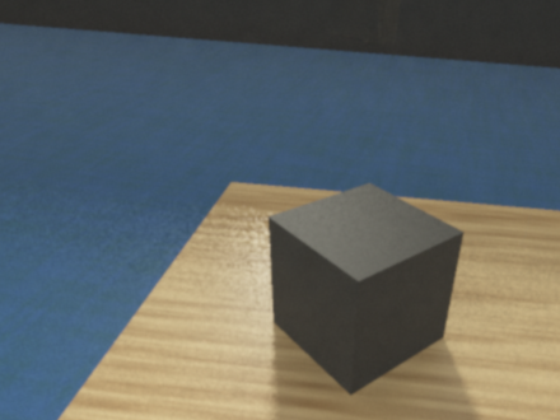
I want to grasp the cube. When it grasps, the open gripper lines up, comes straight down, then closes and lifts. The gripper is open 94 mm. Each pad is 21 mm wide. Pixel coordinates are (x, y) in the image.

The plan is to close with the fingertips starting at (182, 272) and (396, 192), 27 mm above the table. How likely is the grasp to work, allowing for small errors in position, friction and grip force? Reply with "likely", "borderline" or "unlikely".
borderline
